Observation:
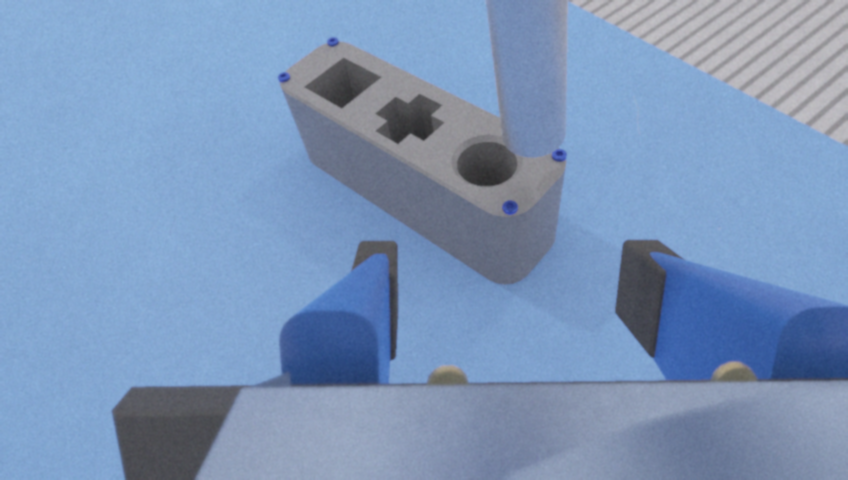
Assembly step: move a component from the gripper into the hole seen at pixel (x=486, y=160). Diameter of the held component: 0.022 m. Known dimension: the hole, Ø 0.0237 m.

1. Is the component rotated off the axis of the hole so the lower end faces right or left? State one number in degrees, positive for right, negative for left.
+5

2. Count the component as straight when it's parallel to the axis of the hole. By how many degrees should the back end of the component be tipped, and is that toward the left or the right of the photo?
5°, toward the right.

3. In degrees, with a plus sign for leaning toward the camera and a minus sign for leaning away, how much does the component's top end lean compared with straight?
+2°

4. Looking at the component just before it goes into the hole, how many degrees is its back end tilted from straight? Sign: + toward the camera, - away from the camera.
+2°

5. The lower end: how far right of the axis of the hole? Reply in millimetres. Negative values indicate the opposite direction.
+17

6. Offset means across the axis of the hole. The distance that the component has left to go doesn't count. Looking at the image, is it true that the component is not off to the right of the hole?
No

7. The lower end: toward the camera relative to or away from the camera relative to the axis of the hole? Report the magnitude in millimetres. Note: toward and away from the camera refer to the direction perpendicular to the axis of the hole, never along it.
6 mm toward

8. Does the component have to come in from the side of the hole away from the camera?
No
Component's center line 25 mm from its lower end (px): (530, 82)
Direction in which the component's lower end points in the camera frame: [0.19, 0.55, 0.82]
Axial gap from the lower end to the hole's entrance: 18 mm
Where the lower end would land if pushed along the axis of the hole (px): (531, 172)
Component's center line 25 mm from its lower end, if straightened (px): (538, 80)
